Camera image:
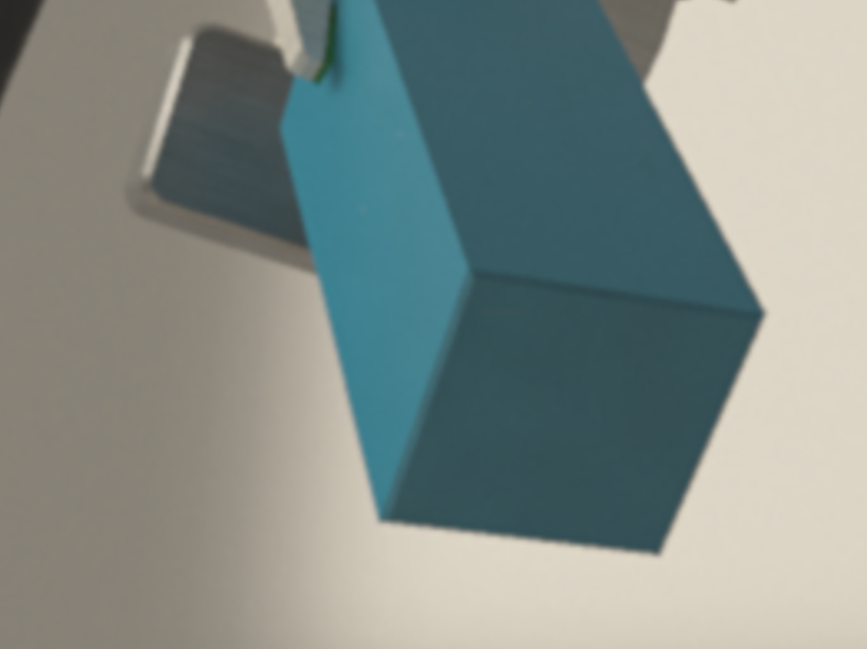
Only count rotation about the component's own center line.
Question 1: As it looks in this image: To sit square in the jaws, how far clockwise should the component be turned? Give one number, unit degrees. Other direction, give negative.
+9.4
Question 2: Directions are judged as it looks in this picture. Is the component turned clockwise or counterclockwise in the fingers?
Counterclockwise
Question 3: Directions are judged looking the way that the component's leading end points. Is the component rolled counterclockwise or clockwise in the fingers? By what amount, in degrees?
9.4° clockwise
